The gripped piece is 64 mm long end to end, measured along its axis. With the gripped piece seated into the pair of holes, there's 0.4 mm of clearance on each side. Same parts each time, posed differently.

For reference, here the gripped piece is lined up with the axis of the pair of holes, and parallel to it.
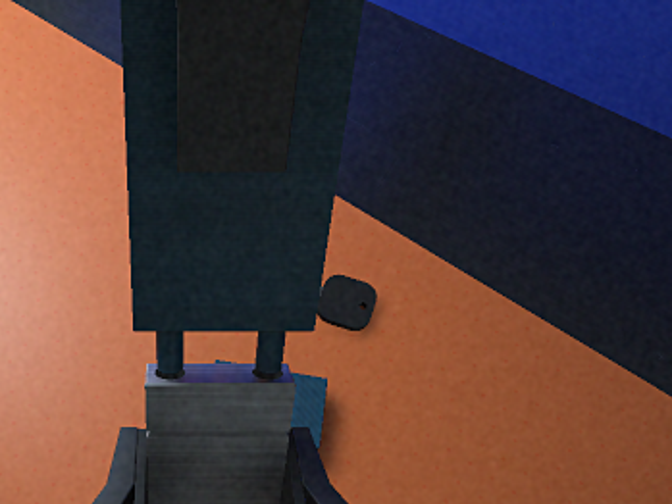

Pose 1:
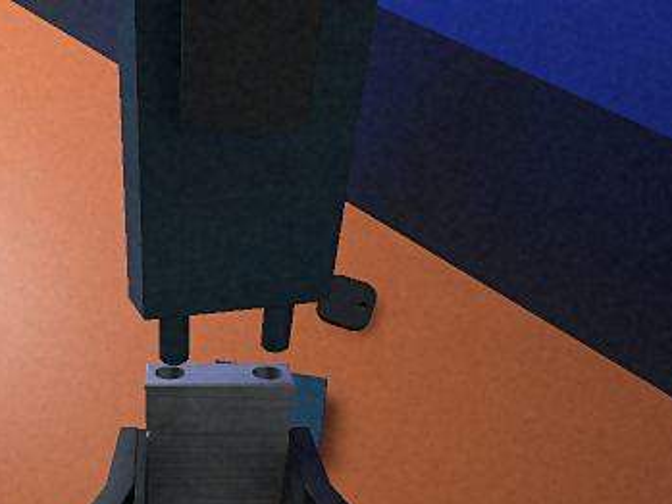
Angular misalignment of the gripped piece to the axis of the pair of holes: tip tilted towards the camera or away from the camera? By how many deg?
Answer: 0°
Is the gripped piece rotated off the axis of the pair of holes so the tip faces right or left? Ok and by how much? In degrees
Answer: 0°
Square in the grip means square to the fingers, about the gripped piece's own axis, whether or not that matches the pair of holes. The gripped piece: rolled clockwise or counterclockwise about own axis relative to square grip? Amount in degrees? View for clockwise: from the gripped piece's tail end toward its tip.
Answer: Counterclockwise, 16°
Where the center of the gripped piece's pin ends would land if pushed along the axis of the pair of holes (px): [223, 389]

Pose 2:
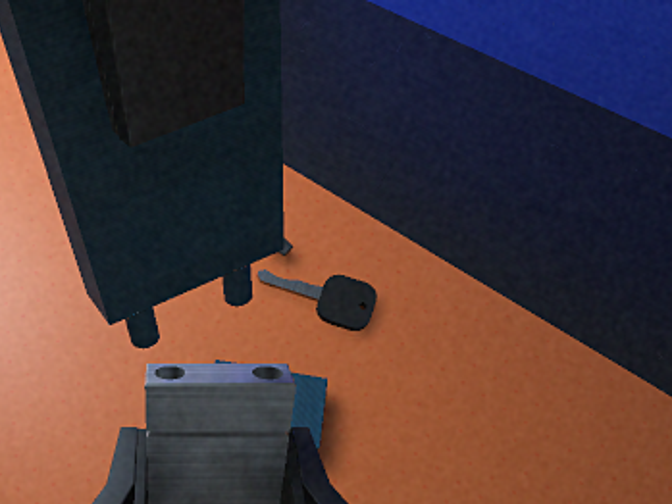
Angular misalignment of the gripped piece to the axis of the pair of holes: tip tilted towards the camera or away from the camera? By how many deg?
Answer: Away, 17°
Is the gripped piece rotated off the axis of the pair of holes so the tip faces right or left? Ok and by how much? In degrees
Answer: Right, 8°
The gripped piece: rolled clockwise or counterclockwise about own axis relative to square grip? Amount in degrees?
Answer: 0°
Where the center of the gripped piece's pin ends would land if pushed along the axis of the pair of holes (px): [191, 377]

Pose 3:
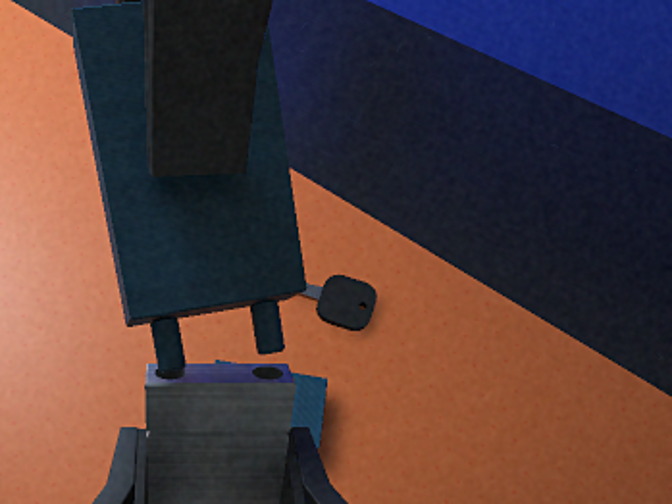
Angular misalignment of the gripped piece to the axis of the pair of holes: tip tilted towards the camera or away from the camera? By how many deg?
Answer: Towards, 26°
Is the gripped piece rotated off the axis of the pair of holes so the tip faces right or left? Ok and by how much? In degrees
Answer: Right, 13°
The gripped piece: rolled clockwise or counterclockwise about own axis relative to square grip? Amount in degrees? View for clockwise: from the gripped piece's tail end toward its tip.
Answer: Counterclockwise, 2°
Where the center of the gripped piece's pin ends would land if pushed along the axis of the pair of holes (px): [221, 381]

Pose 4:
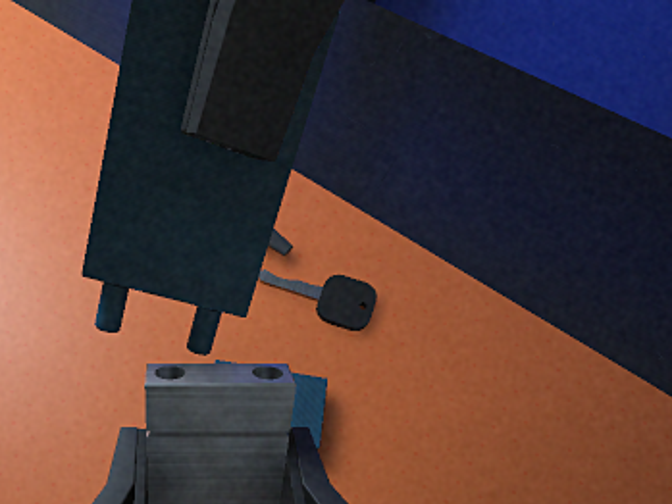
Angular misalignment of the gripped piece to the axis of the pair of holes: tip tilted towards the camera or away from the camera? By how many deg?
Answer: Towards, 11°
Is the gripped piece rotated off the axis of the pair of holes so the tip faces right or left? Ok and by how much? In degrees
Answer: Left, 14°
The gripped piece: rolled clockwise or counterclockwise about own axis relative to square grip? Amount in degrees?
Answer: Clockwise, 23°
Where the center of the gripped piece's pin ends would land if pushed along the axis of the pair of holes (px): [153, 355]

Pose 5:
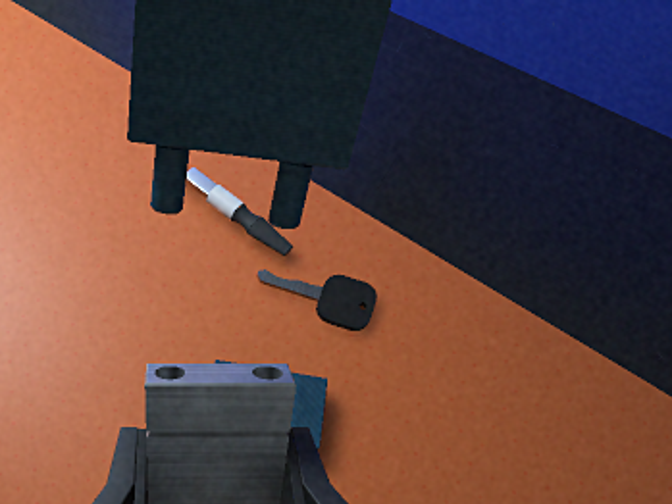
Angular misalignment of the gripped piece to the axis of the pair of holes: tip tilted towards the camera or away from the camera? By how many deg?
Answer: 0°
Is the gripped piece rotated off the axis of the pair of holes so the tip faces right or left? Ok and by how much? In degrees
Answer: Left, 7°
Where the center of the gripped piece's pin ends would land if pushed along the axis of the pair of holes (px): [216, 380]

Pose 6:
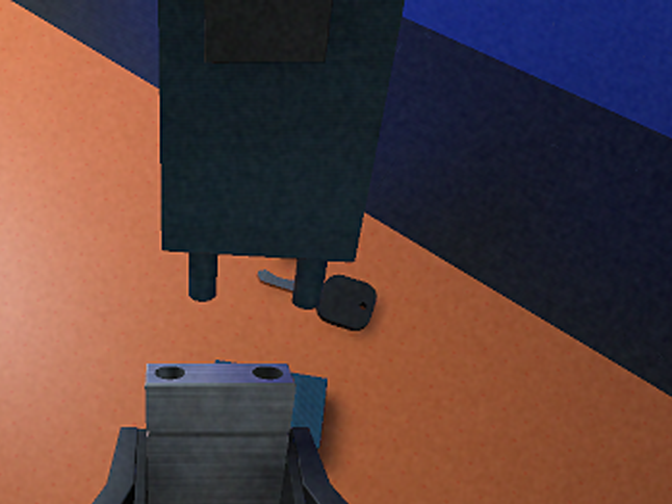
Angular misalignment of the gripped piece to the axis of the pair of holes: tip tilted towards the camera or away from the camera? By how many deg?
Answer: Away, 3°
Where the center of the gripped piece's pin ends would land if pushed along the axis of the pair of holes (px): [247, 368]
